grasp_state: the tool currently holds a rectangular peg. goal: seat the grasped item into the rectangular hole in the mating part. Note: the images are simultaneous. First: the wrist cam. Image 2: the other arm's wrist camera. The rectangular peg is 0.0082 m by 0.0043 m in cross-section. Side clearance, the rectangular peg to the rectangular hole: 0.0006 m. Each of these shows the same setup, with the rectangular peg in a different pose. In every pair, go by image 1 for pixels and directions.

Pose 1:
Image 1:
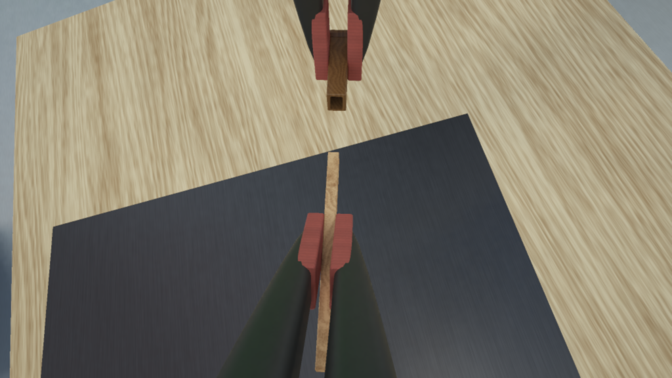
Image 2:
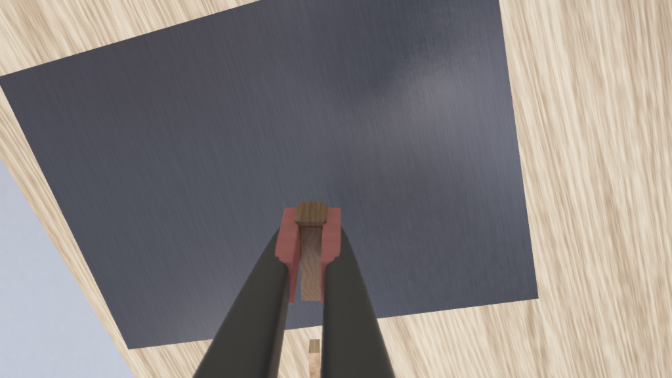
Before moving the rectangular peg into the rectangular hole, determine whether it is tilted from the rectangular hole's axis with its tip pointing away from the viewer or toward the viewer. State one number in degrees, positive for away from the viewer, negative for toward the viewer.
0.1

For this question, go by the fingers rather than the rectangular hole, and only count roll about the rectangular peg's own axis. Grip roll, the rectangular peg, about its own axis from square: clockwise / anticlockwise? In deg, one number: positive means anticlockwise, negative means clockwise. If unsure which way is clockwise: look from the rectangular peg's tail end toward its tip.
0.0

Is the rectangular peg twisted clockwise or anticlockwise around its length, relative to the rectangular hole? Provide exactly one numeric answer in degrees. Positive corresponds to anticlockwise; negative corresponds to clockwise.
0.0

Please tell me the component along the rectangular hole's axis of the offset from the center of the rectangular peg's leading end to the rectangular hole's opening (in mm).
26.5 mm

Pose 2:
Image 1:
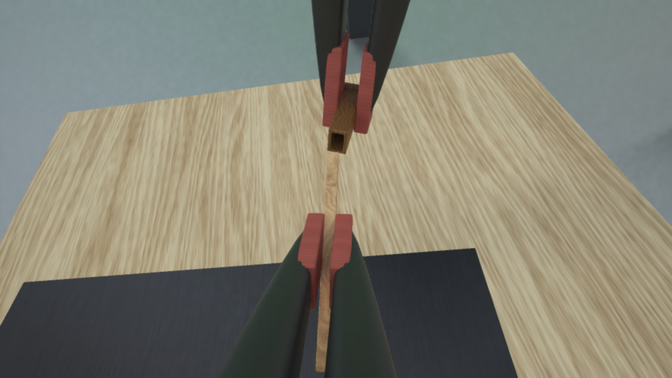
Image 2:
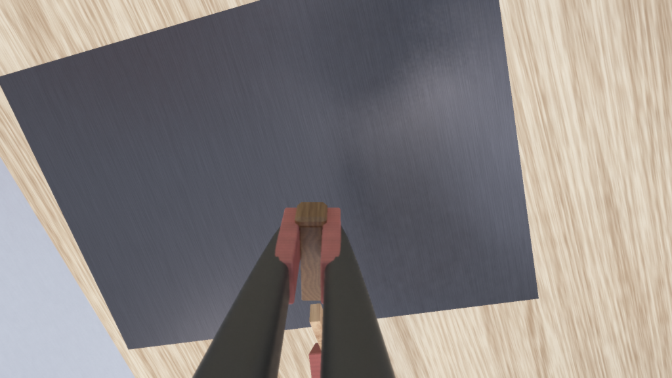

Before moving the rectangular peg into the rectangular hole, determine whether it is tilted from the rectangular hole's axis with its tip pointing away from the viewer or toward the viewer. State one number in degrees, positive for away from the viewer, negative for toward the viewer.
-17.7

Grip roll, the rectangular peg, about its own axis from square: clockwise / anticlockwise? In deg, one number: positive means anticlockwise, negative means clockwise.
0.0

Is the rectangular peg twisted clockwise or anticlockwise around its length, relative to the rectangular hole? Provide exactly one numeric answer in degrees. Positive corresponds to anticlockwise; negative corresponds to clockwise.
2.6

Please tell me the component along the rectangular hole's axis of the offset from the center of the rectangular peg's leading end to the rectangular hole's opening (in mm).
9.7 mm

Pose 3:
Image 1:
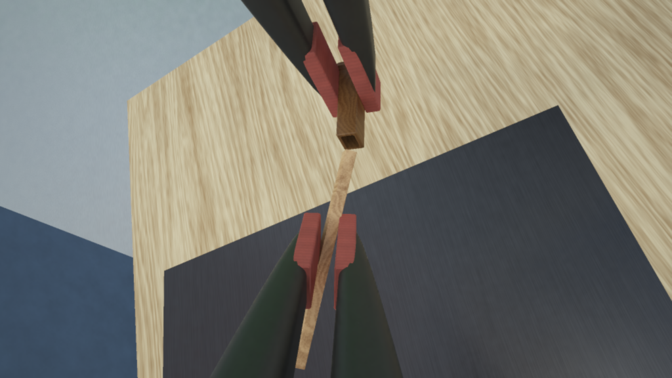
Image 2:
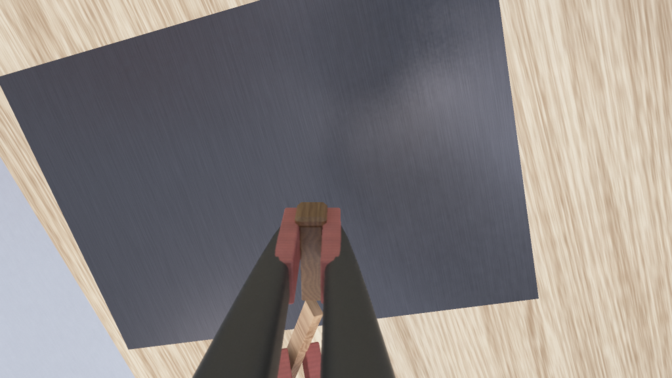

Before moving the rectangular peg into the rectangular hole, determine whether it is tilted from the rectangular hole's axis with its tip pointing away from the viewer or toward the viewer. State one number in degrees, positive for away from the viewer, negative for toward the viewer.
-18.7

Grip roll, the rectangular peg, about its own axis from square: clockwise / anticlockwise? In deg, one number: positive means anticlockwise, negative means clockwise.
-11.9

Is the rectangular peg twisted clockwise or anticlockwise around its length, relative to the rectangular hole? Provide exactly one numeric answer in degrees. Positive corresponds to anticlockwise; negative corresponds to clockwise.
-30.3

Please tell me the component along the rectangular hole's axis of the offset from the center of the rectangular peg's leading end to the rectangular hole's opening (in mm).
5.7 mm

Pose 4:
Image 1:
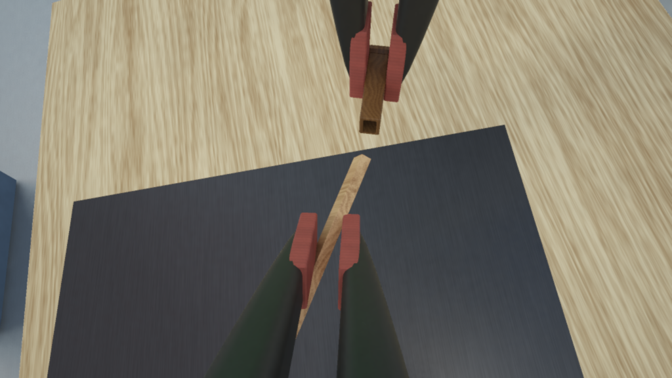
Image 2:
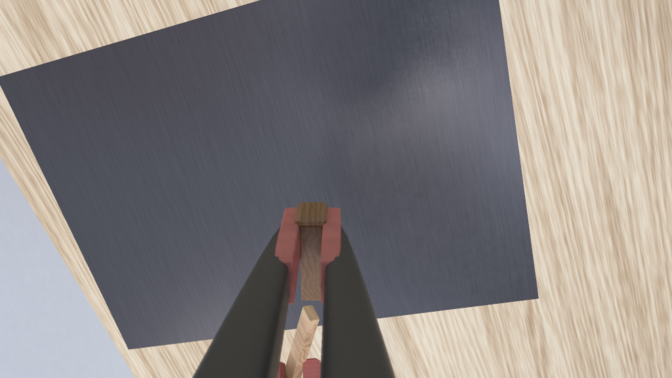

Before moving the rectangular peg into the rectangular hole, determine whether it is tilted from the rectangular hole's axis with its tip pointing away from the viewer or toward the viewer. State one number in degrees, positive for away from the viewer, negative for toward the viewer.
-6.0

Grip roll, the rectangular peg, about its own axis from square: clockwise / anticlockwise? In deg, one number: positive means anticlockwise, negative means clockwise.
-24.6

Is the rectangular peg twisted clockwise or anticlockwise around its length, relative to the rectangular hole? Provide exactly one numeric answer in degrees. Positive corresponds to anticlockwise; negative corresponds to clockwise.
-26.1

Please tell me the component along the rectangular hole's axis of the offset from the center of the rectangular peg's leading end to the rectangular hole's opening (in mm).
12.6 mm

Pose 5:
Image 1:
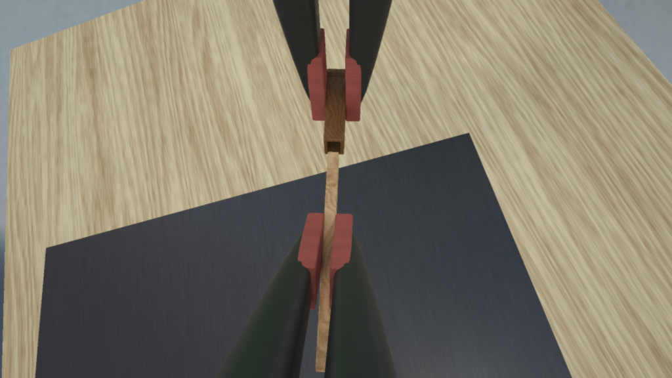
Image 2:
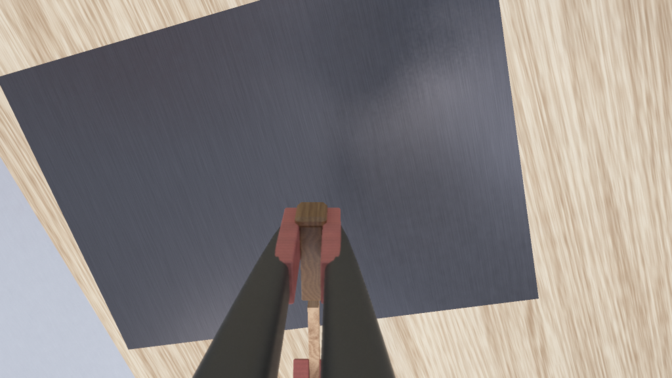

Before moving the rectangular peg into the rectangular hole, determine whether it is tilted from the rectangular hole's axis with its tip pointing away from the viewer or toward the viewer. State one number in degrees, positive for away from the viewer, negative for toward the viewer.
0.0

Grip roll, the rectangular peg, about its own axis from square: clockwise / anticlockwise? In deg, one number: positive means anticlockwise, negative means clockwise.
0.0

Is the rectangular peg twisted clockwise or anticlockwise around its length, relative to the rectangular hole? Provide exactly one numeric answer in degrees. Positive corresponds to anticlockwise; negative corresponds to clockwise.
0.0

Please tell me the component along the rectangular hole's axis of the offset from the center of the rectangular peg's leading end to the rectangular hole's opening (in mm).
4.4 mm

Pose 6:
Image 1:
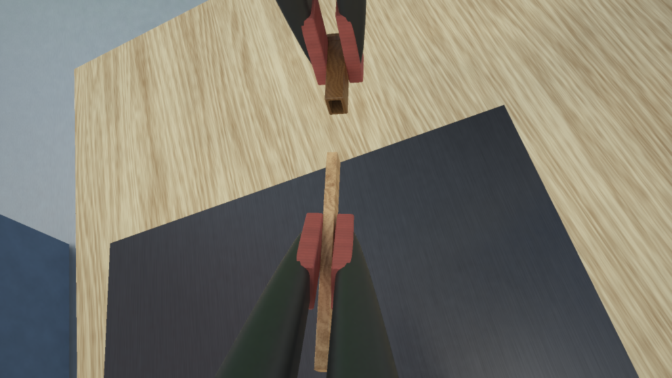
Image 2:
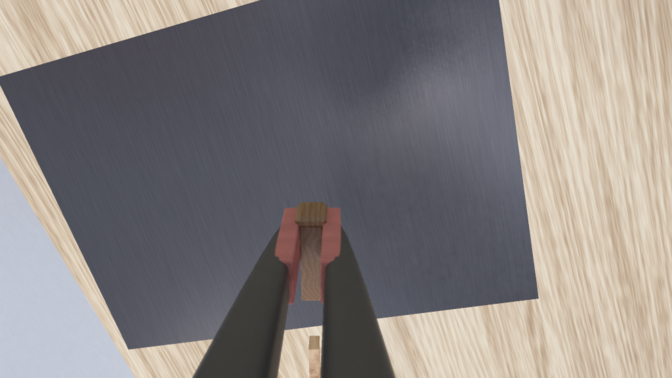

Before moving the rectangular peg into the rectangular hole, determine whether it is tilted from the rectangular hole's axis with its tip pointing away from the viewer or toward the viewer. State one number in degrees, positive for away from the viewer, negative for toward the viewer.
0.0

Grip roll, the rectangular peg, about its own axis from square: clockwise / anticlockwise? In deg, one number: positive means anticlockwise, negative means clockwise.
8.1

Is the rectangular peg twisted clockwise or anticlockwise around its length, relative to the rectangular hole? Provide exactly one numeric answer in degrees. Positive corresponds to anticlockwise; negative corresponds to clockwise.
0.0

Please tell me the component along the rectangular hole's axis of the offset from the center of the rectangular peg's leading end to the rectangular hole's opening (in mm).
24.7 mm
